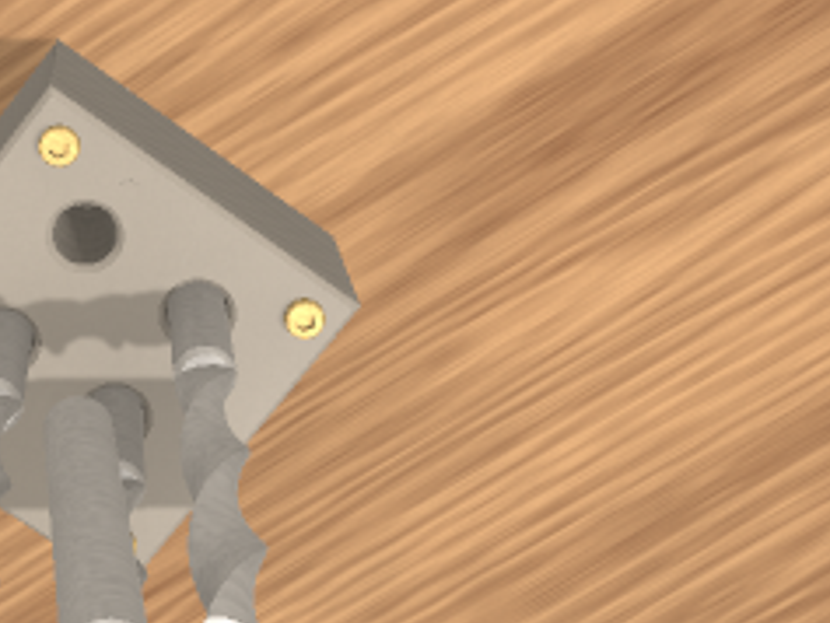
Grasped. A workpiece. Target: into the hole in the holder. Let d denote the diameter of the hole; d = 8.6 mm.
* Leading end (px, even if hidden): (77, 424)
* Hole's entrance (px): (84, 236)
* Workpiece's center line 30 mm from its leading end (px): (96, 575)
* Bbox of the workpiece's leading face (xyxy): [49, 399, 104, 449]
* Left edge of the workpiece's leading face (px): (49, 424)
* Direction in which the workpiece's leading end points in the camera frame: [-0.11, -0.23, 0.97]
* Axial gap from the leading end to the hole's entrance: 33.1 mm
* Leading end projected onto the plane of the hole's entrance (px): (83, 308)
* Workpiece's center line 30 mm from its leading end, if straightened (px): (68, 576)
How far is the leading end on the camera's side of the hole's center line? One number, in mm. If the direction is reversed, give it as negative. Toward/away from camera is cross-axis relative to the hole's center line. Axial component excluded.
-10.1
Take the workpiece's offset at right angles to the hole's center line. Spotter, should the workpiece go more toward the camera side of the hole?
Yes
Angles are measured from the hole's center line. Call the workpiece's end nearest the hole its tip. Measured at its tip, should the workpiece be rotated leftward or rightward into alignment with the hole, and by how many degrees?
Rightward, 5°
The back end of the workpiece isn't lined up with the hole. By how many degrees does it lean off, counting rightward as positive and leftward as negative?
+5°
